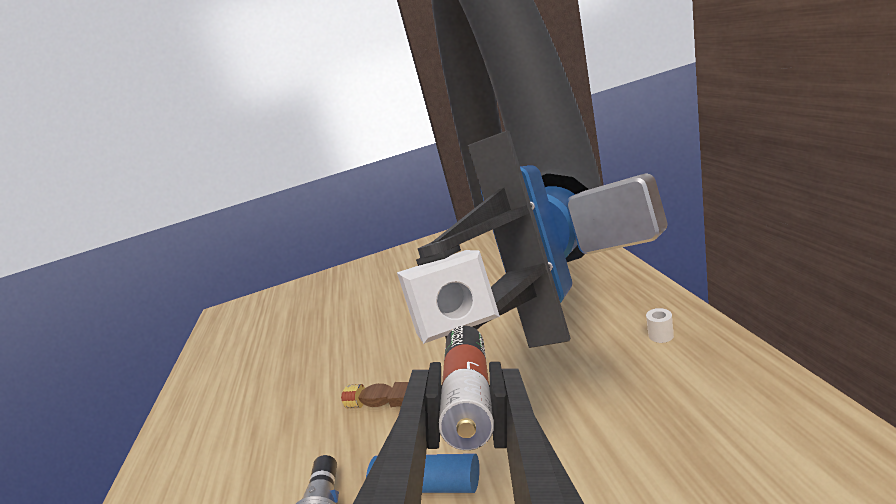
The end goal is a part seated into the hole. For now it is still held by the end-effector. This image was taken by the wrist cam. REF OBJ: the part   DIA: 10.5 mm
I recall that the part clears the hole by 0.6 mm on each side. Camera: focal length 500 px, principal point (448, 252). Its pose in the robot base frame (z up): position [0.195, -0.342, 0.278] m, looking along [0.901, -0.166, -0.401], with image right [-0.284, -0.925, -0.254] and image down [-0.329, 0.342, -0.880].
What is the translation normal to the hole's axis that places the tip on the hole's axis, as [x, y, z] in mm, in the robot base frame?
[2.7, -4.8, 7.6]
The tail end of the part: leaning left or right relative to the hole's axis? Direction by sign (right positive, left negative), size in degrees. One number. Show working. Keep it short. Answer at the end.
Tip at (464, 343)
30 mm back along its center line: (465, 392)
If it were straight, that would be at (494, 370)
The difference has a component of 27.9 px left
At about 4.5 px/mm, that's 27.9 / 4.5 = 6.2 mm
Its tail end leans asin(6.2 / 30) = 12° that way, so its tip points right
Final answer: -12
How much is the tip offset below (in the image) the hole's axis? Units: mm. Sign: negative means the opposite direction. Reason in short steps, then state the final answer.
Tip at (464, 343), hole at (455, 300)
Gap along the axis ≈ 22.1 mm
Pushed straight in, it lands at (449, 329)
Its miss has a component of 29.0 px down in the image
Scale that way ≈ 3.13 px/mm
Offset = 29.0 / 3.13 = 9.3 mm
Final answer: 9.3
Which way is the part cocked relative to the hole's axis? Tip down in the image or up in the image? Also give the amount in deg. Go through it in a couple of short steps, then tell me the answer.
Tip at (464, 343)
30 mm back along its center line: (465, 392)
If it were straight, that would be at (494, 370)
The difference has a component of 22.2 px down in the image
At about 4.61 px/mm, that's 22.2 / 4.61 = 4.8 mm
Its tail end leans asin(4.8 / 30) = 9° that way, so its tip points up in the image
Final answer: up, 9 degrees
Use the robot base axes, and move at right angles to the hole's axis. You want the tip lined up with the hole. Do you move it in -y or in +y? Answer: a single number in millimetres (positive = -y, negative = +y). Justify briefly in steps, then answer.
Move right ≈ 1.8 mm, along [-0.11, -0.94, -0.32]
Move down in the image ≈ -9.3 mm, along [-0.31, 0.34, -0.89]
y: 1.8 × -0.94 + -9.3 × 0.34 = -4.9 mm
Final answer: 4.9
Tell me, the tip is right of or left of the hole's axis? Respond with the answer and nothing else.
left
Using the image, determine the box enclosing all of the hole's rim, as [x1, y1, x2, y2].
[437, 282, 473, 318]
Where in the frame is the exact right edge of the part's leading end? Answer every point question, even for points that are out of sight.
(483, 344)
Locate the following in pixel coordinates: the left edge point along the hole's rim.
(437, 301)
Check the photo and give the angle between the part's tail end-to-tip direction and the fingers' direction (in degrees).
0 degrees
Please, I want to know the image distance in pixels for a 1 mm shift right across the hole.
3.1
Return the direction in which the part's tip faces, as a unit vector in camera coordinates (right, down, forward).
[0.03, -0.18, 0.98]
